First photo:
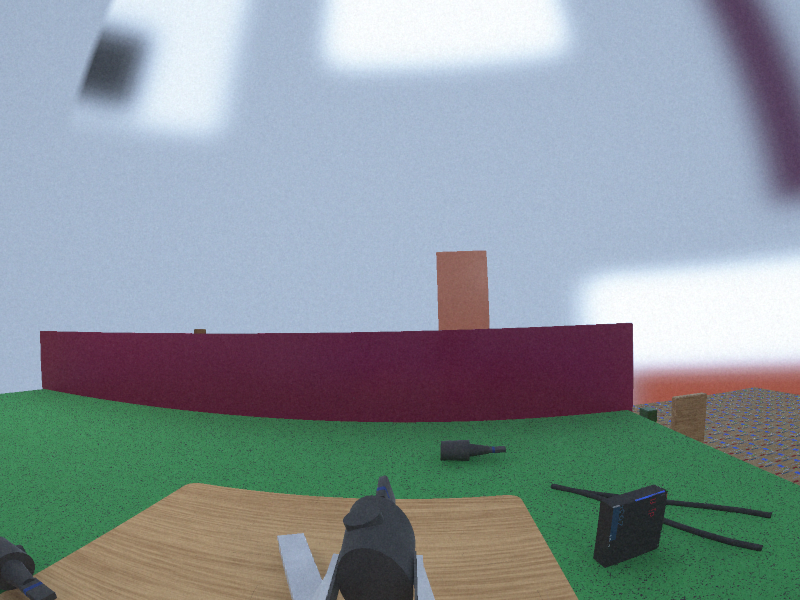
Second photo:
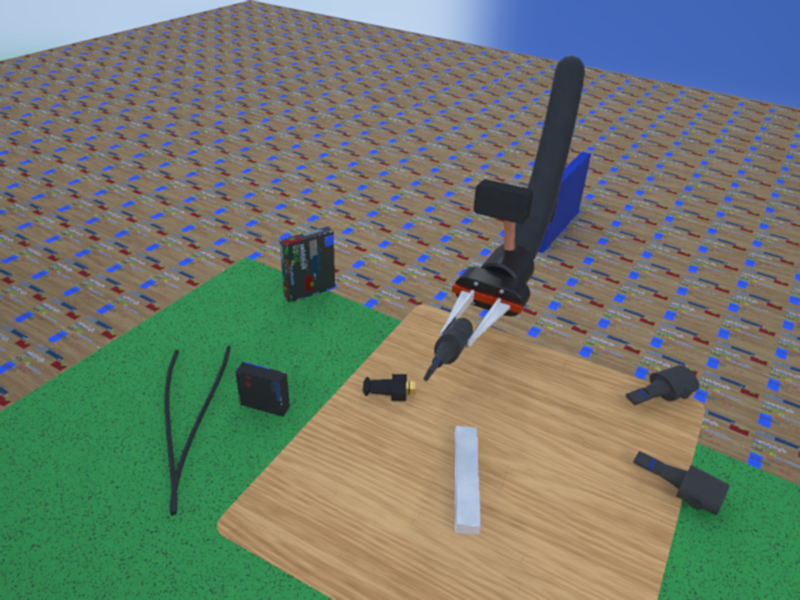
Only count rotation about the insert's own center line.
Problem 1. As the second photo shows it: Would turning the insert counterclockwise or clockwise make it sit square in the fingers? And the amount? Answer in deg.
16° counterclockwise
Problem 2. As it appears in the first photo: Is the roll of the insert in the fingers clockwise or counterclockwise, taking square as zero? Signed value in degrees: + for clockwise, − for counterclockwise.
-16
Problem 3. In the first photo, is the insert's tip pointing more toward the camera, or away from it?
Away
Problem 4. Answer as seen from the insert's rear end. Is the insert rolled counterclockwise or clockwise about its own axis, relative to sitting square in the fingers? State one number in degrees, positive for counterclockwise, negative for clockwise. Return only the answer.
16
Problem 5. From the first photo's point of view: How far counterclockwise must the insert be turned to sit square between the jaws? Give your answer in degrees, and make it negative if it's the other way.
-16
